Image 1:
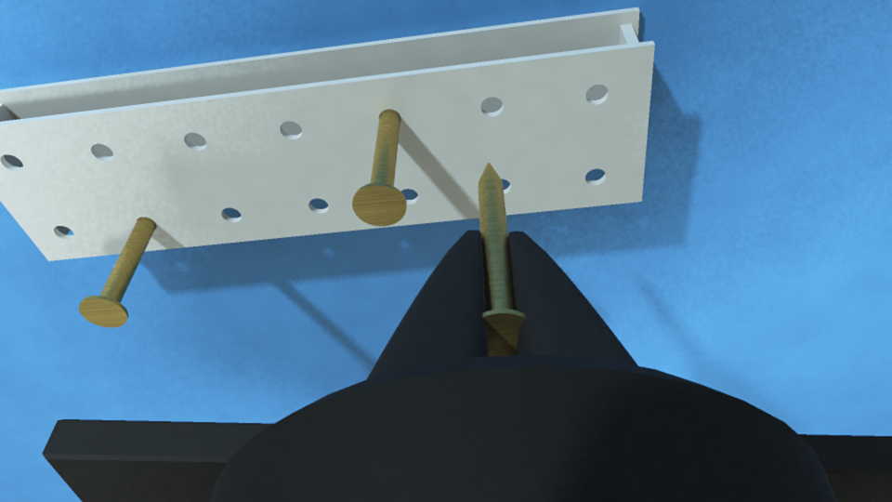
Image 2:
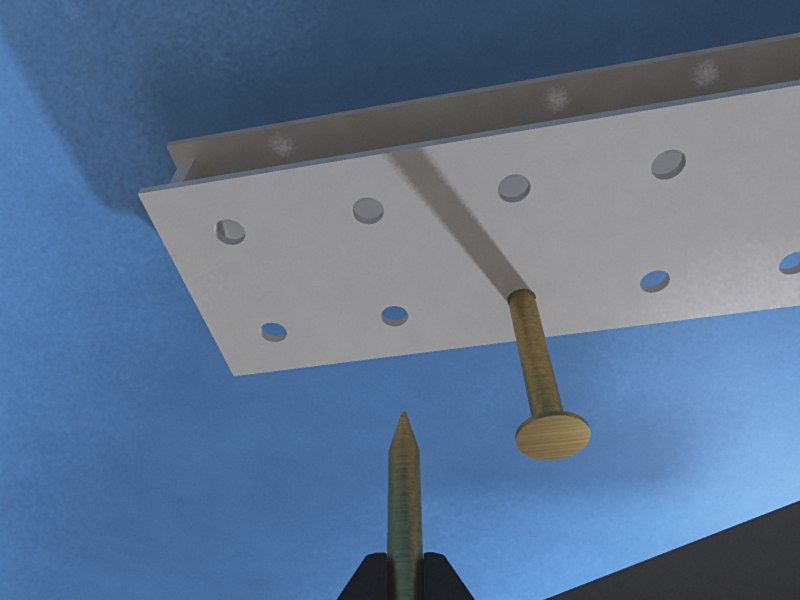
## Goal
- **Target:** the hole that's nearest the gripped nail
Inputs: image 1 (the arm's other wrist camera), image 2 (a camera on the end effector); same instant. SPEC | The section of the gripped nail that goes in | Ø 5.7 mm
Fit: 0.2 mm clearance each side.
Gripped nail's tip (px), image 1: [488, 164]
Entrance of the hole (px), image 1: [492, 106]
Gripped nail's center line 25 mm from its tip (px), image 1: [493, 230]
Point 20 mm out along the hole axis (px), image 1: [495, 151]
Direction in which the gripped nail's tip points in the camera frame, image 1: [0.01, -0.65, 0.76]
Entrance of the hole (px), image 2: [394, 316]
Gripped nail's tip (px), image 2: [403, 412]
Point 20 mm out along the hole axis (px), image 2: [393, 385]
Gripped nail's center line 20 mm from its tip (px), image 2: [404, 513]
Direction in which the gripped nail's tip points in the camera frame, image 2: [0.00, -0.71, 0.71]
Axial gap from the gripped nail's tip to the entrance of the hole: 26.0 mm
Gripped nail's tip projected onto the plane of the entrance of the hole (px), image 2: [403, 318]
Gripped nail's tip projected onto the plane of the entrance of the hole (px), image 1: [485, 104]

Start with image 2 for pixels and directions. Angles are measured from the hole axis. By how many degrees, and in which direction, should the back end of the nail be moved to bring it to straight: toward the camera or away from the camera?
4°, toward the camera

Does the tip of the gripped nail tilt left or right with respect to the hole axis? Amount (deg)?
0 degrees

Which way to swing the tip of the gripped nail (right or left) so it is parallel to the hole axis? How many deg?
0 degrees

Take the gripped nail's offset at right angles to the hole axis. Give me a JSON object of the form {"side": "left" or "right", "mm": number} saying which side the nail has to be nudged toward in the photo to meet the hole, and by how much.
{"side": "left", "mm": 1.9}

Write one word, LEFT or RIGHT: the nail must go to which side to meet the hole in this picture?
LEFT

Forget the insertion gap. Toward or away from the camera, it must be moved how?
Toward the camera

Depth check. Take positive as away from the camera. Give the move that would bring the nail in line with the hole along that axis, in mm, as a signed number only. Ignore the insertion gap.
-0.7

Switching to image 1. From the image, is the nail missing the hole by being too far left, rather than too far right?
Yes

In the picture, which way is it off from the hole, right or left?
left

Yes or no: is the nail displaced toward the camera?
Yes

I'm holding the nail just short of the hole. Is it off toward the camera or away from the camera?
It's off toward the camera.
